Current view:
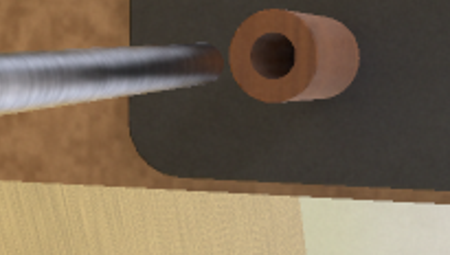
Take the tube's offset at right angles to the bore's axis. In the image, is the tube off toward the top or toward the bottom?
Bottom

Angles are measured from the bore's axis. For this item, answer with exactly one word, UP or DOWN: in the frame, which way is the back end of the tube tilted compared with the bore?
DOWN

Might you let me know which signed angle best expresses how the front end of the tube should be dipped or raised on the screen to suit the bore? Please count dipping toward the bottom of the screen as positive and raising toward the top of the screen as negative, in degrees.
+2°

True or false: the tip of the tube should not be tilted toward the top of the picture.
True

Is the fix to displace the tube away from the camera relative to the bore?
No

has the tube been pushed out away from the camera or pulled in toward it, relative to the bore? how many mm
pushed out away from the camera, 4.4 mm

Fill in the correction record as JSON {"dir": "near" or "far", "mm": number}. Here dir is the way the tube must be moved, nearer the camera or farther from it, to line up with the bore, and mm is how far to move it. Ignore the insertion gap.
{"dir": "near", "mm": 4.4}

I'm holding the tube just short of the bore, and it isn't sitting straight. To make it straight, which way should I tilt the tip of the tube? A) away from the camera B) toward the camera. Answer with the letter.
B

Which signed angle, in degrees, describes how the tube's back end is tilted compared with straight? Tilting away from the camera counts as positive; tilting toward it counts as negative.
-3°
